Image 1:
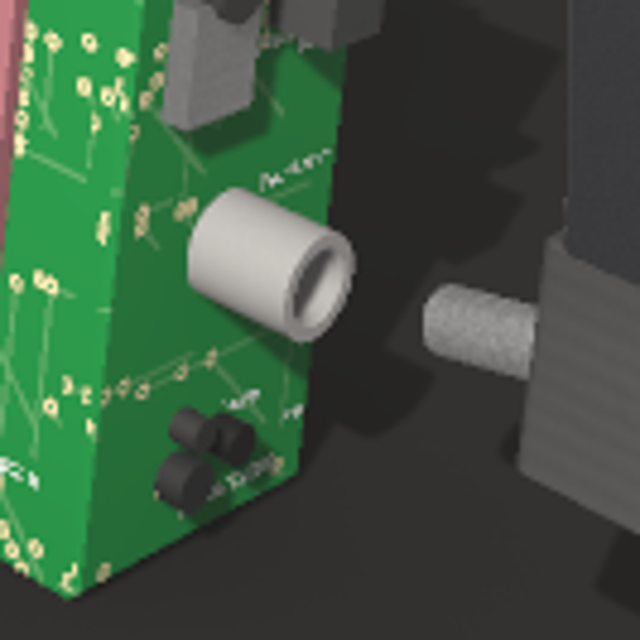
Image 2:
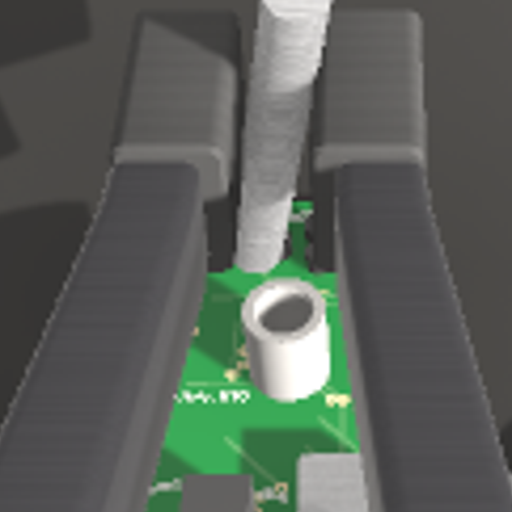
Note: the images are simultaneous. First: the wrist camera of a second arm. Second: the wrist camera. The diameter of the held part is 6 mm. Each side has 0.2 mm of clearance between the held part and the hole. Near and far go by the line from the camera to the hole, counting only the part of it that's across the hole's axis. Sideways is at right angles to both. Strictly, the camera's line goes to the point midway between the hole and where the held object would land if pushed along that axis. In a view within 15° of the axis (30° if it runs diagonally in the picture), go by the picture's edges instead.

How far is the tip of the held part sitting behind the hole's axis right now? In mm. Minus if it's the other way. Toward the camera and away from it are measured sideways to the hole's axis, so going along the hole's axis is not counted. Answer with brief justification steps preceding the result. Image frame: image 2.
Image 2: tip at (255, 249), hole at (283, 310)
Image 1: tip at (447, 320), hole at (319, 287)
Let g be the gap along the axis, d the offset away from image 2's camera, and s the offset to the right in image 2
s ≈ -2.4 mm
In image 2 it looks 7.0 mm out along the axis: 0.64 g + 0.77 d + 0.01 s = 7.0
In image 1 it looks -2.2 mm across the axis (down is positive): 0.78 d + 0.62 s = -2.2
Solving: g = 12.1 mm, d = -0.9 mm
Answer: -0.9

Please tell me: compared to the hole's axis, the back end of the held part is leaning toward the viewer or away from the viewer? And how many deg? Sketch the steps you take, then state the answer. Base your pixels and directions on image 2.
Tip at (255, 249)
30 mm back along its center line: (279, 104)
If it were straight, that would be at (230, 45)
The difference has a component of 53.1 px toward the viewer
At about 6.72 px/mm, that's 53.1 / 6.72 = 7.9 mm
Its back end leans asin(7.9 / 30) = 15° that way, so its tip points away from the viewer
Answer: toward, 15°

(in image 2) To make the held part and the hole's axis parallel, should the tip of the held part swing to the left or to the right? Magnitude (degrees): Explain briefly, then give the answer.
Tip at (255, 249)
30 mm back along its center line: (279, 104)
If it were straight, that would be at (230, 45)
The difference has a component of 41.1 px to the right
At about 10.4 px/mm, that's 41.1 / 10.4 = 4.0 mm
Its back end leans asin(4.0 / 30) = 8° that way, so its tip points to the left
Answer: right, 8°

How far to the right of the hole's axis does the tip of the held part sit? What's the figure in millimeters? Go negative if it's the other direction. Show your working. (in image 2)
Tip at (255, 249), hole at (283, 310)
Gap along the axis ≈ 12.0 mm
Pushed straight in, it lands at (263, 318)
Its miss has a component of 20.8 px to the left
Scale that way ≈ 8.54 px/mm
Offset = 20.8 / 8.54 = 2.4 mm
Answer: -2.4
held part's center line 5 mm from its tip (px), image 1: (488, 331)
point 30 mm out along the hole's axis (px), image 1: (607, 426)
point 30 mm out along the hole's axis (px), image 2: (264, 125)
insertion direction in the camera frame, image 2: [0.03, 0.75, 0.66]
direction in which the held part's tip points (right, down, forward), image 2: [-0.14, 0.56, 0.82]
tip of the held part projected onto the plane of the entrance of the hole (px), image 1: (336, 267)

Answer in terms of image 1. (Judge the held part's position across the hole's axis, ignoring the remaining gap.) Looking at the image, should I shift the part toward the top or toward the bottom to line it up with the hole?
Shift it toward the bottom of the image.

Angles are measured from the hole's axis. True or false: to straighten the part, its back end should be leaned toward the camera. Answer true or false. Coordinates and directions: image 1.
false

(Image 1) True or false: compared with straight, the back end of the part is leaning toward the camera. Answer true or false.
true
